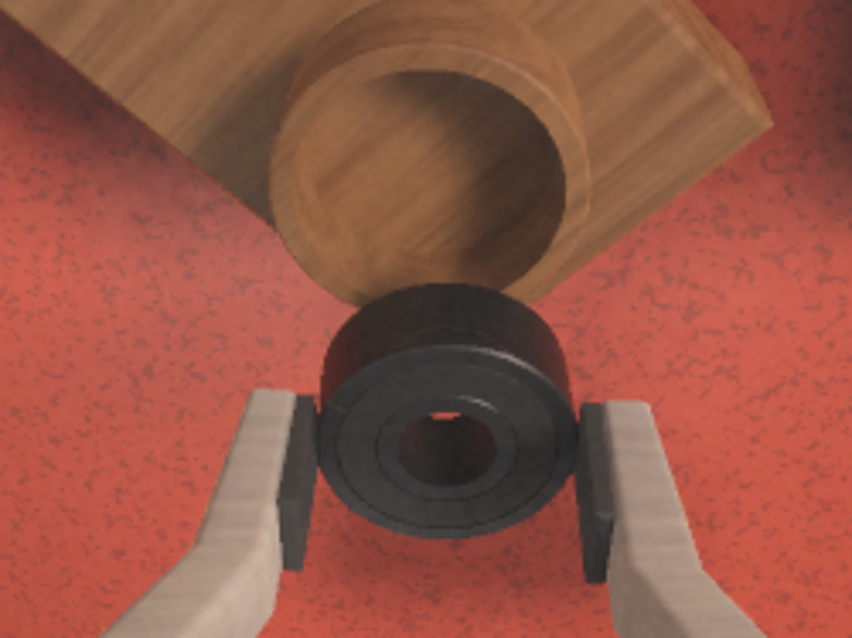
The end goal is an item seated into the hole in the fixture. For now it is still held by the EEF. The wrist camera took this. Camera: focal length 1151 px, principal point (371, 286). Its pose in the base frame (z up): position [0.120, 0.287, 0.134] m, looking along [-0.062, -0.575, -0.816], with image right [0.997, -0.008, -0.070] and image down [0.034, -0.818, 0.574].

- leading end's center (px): (443, 382)
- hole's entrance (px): (427, 196)
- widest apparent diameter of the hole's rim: 275 px
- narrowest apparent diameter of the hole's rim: 237 px
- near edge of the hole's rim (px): (431, 69)
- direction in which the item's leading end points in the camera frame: [0.02, -0.57, 0.82]
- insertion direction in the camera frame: [0.07, -0.57, 0.82]
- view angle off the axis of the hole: 31°
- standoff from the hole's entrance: 3 mm
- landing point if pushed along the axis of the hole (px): (444, 366)

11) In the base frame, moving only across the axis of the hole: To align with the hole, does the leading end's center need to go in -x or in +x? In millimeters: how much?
-x, 2 mm

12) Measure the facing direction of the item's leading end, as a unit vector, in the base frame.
[-0.05, 0.00, -1.00]

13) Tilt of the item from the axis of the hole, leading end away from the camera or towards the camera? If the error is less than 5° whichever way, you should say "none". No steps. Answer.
none

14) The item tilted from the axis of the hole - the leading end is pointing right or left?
left

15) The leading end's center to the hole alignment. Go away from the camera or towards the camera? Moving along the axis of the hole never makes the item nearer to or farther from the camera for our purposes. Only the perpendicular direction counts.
towards

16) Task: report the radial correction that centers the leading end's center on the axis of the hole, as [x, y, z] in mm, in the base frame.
[-2.3, 22.0, 0.0]
